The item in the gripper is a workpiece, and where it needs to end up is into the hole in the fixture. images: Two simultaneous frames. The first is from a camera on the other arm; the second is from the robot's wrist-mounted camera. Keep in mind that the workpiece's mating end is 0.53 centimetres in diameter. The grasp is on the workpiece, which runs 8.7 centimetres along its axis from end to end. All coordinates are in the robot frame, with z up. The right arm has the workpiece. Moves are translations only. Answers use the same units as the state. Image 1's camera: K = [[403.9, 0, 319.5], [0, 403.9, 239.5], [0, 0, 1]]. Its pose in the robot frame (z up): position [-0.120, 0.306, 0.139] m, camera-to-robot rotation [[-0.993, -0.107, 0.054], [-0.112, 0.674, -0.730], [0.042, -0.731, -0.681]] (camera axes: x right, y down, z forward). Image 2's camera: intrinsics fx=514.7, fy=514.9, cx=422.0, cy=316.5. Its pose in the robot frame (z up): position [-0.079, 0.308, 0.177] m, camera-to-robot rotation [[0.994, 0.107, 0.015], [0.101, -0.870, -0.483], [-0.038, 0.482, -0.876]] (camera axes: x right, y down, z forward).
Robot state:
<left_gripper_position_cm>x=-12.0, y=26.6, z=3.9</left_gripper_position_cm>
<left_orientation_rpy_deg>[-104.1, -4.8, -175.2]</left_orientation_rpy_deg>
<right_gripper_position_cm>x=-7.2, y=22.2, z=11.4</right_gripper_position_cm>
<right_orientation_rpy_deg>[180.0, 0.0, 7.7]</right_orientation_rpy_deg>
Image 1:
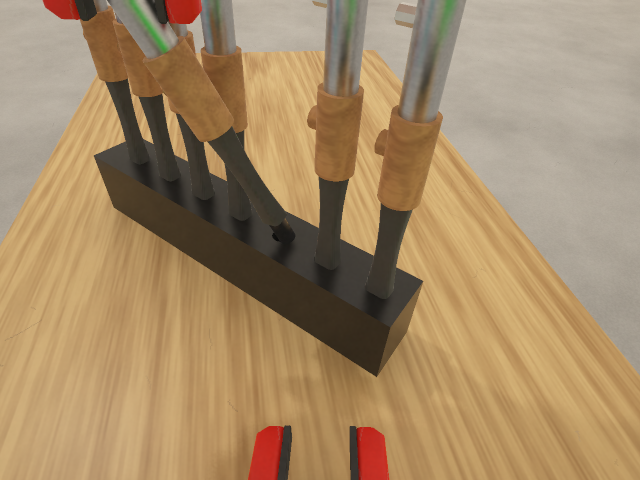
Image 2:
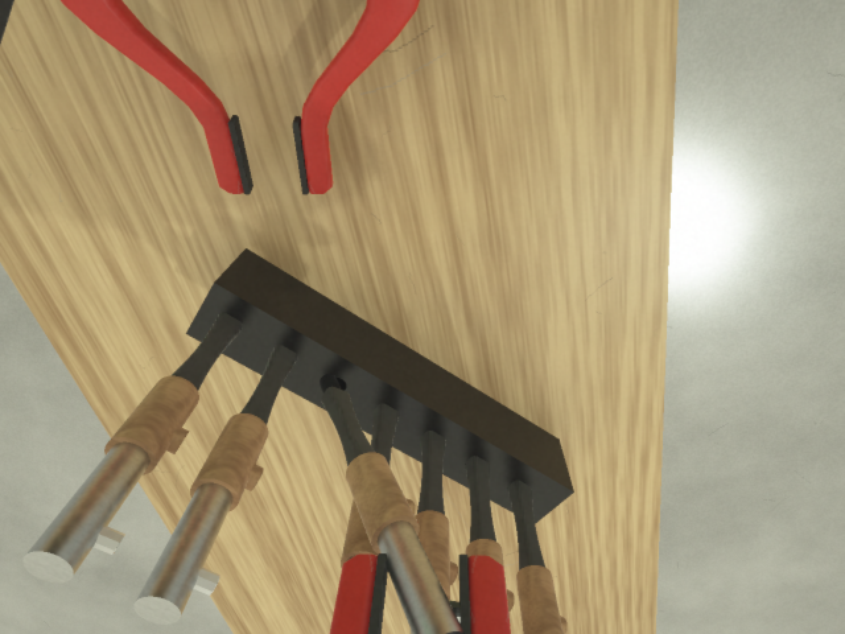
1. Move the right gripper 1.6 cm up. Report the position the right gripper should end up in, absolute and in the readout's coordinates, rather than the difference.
x=-7.2, y=22.2, z=13.0
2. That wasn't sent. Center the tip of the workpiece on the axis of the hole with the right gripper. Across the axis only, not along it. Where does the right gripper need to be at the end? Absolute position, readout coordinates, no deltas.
x=-6.9, y=22.0, z=11.4
